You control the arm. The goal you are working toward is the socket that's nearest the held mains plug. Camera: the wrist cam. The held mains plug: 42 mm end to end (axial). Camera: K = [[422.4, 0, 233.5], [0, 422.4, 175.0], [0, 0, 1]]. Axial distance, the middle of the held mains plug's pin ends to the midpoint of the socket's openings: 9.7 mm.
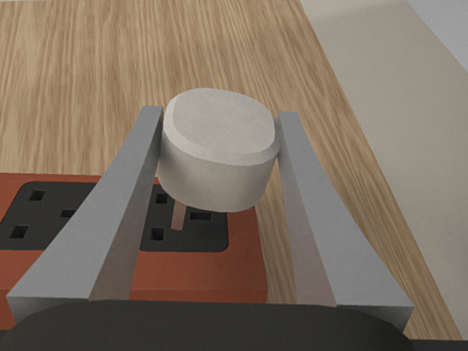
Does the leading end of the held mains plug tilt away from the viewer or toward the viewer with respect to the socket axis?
away
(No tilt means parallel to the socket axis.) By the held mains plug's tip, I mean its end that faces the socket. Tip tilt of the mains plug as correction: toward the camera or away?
As correction, the tip should be tilted 5.7° toward the camera.
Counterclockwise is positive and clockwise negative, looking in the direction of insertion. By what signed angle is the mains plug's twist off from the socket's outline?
-3.2°
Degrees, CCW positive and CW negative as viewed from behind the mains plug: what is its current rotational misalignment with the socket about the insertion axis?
-3.2°
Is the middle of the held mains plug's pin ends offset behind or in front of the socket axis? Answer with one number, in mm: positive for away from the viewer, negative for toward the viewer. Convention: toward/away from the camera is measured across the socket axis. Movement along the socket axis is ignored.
-6
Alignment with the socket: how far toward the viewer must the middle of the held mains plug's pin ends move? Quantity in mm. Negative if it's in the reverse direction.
-6
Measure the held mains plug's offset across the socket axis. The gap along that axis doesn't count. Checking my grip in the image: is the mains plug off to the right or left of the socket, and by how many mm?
Right, 8 mm
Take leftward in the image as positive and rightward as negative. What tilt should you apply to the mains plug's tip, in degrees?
-6.9°
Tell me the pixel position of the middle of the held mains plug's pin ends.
(204,206)
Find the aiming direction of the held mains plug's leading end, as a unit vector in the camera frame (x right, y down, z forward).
[-0.21, 0.74, 0.64]
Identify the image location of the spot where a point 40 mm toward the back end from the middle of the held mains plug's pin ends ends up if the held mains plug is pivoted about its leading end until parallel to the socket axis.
(209,115)
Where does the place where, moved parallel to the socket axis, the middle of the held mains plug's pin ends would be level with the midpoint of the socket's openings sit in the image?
(203,224)
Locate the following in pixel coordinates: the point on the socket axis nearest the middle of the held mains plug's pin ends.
(183,196)
